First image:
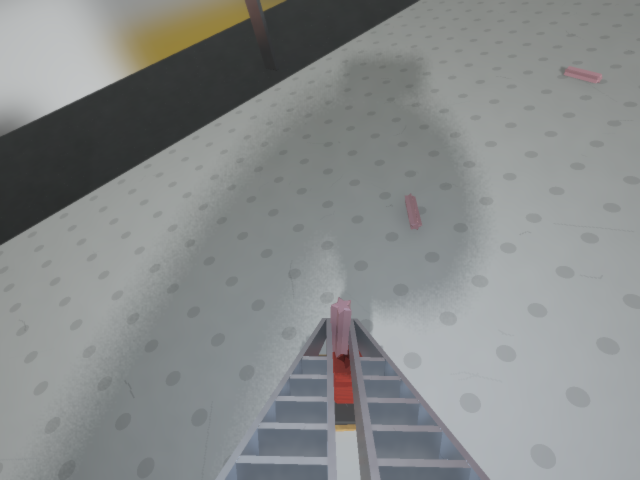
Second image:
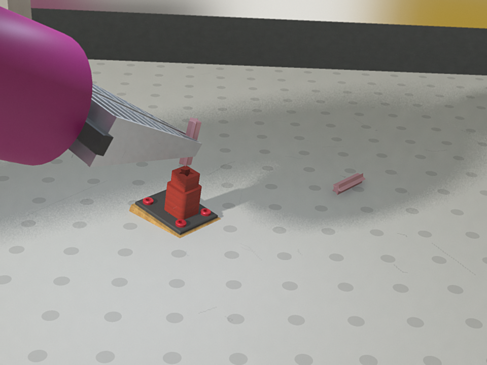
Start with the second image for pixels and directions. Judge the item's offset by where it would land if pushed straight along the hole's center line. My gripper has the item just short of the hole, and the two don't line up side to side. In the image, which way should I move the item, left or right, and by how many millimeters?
Right, 1.5 mm
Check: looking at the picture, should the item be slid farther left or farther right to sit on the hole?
Farther right
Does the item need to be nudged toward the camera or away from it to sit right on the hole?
Toward it
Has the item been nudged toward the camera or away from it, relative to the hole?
Away from it
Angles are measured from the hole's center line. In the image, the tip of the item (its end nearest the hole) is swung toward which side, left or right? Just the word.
left
